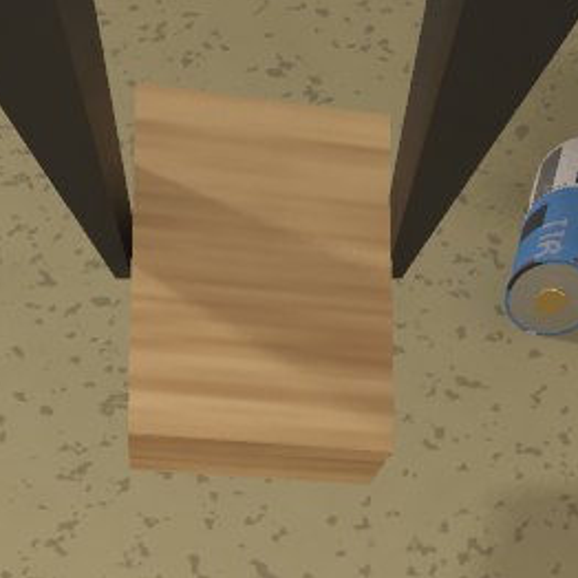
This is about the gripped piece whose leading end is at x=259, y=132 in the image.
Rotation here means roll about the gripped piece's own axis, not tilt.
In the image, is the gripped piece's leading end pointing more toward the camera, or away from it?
away
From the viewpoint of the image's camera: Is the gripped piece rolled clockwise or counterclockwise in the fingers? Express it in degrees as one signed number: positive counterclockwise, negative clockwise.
-8
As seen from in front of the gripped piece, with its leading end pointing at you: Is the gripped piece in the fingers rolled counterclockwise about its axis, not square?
yes
